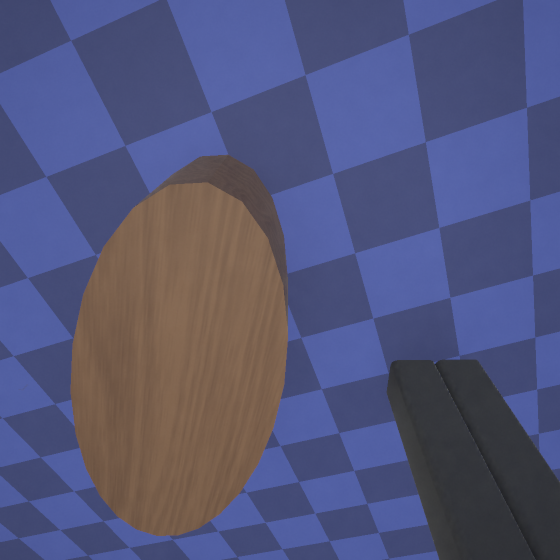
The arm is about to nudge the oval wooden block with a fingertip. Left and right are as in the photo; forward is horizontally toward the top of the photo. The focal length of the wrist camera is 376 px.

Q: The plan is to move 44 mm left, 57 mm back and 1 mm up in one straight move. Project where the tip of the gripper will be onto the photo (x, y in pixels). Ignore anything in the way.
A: (288, 490)

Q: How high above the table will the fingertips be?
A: 10 mm

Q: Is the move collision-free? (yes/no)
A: yes
